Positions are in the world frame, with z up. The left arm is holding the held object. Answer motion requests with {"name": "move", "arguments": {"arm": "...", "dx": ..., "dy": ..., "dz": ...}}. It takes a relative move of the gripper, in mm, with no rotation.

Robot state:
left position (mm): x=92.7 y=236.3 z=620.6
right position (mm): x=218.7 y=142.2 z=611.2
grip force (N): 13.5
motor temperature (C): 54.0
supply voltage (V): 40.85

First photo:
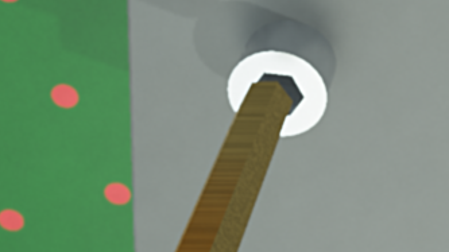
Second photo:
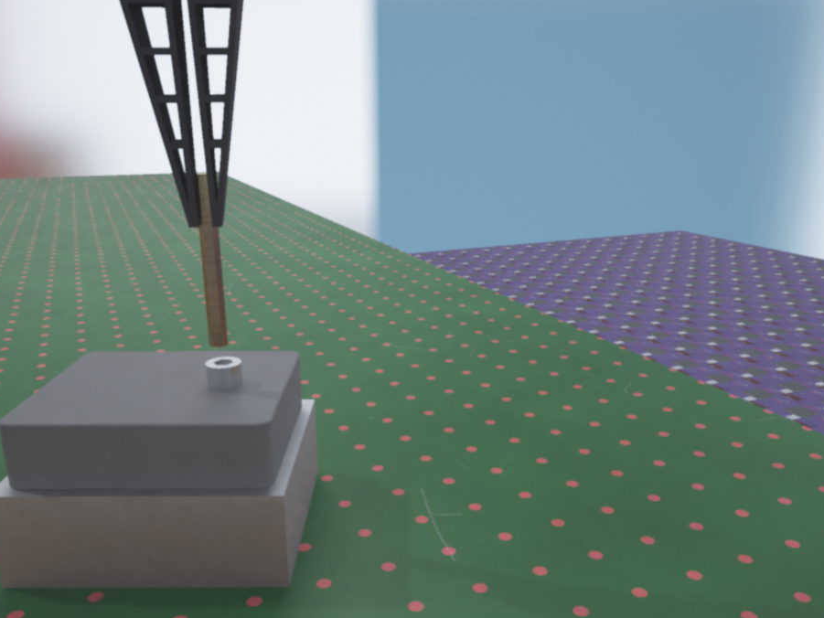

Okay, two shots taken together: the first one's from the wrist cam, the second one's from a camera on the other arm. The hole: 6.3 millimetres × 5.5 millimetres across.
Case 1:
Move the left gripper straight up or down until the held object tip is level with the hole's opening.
{"name": "move", "arguments": {"arm": "left", "dx": 0.0, "dy": 0.0, "dz": -6.4}}
